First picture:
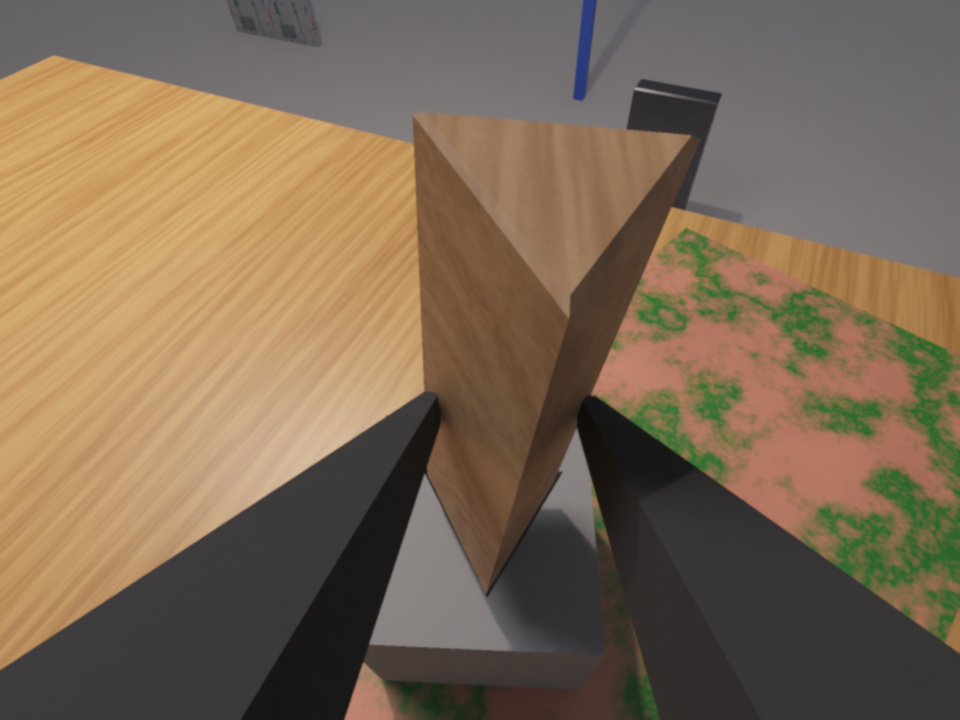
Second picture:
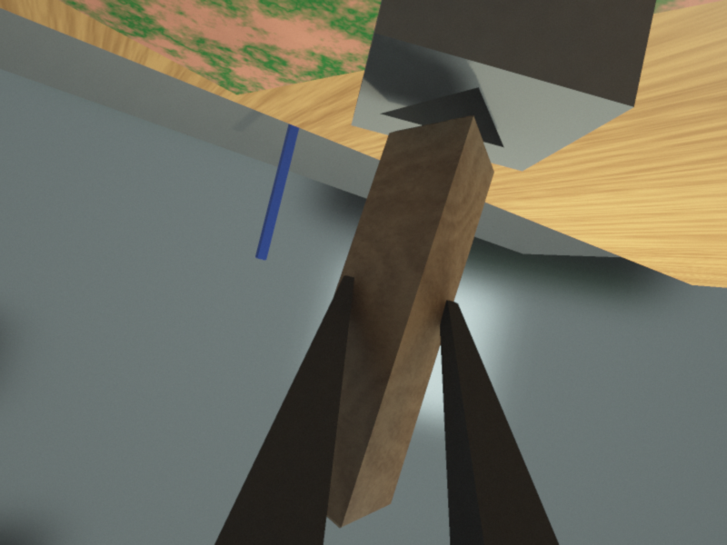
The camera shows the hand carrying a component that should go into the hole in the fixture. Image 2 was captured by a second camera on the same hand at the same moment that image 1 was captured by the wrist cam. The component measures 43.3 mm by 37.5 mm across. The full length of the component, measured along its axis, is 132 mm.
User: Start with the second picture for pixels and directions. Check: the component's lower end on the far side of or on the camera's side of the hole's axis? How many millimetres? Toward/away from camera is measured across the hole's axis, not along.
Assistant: Camera's side, 6.7 mm
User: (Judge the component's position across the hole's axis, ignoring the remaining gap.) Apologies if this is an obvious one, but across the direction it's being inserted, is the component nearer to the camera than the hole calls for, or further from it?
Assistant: nearer
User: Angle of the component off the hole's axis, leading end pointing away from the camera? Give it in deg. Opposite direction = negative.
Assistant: 4
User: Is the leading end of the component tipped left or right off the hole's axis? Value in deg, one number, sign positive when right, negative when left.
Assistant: 5
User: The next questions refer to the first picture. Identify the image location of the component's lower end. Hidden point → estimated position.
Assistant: (488, 515)
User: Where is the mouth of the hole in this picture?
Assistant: (490, 508)
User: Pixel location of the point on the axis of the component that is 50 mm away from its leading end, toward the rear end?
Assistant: (503, 446)
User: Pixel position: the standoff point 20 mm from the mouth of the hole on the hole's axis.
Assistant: (489, 483)
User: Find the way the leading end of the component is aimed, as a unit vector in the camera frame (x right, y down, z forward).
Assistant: [-0.06, 0.58, 0.81]
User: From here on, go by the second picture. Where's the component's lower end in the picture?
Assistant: (452, 138)
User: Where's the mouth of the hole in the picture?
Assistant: (452, 118)
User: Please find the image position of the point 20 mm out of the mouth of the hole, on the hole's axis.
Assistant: (441, 169)
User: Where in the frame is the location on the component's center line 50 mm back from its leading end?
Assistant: (409, 269)
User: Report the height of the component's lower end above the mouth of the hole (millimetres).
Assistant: 10.0 mm
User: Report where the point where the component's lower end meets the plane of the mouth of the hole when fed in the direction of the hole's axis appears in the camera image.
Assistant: (458, 112)
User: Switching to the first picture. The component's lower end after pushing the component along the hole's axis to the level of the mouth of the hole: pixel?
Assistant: (489, 526)
